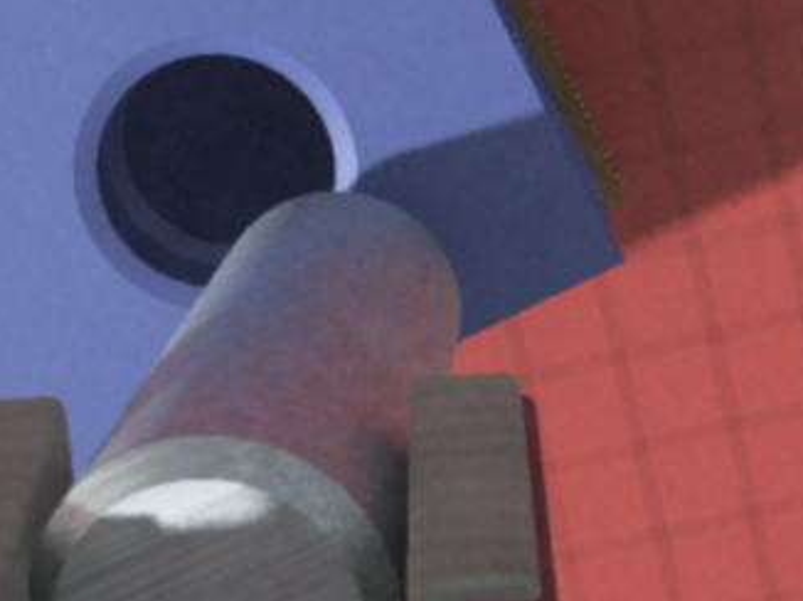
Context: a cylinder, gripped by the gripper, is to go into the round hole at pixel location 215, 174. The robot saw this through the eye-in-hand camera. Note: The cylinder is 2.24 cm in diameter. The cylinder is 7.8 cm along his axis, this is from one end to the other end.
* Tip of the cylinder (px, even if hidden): [340, 305]
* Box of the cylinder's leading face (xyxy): [242, 208, 439, 401]
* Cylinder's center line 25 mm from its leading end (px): [310, 380]
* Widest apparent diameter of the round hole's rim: 242 px
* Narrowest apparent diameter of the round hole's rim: 233 px
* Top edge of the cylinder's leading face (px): [339, 208]
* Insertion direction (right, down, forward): [-0.03, -0.21, 0.98]
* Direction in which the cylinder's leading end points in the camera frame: [0.03, -0.20, 0.98]
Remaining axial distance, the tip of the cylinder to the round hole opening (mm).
Can't tell exactly from nearly end-on: roughly 0 to 14 mm. A side view would settle it.
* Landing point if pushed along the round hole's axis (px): [343, 287]
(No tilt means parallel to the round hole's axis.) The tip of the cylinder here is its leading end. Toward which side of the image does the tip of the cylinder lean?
Right
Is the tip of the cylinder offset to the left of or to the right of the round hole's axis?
Right
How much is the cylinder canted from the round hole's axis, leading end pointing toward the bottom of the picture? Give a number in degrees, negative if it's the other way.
0.6
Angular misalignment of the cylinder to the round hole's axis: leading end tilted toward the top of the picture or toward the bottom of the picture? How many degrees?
Down, 0.6 degrees
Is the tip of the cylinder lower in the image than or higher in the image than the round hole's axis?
Lower
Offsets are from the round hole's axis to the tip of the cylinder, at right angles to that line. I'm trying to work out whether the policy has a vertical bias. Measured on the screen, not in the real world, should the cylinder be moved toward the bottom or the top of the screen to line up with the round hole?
Top
